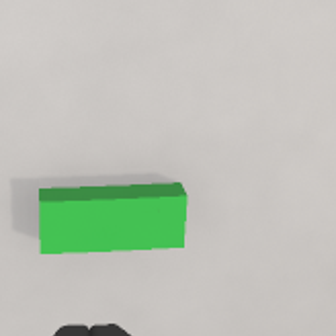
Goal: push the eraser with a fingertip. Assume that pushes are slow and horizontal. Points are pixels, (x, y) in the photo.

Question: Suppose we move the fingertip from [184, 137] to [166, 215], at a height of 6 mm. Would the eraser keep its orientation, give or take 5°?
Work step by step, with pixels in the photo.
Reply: In the photo, it goes mostly down.
The center of mass is at [111, 218].
The push's line passes right of the center of mass.
Pushing down, right of the center of mass, turns it clockwise.
Answer: No.
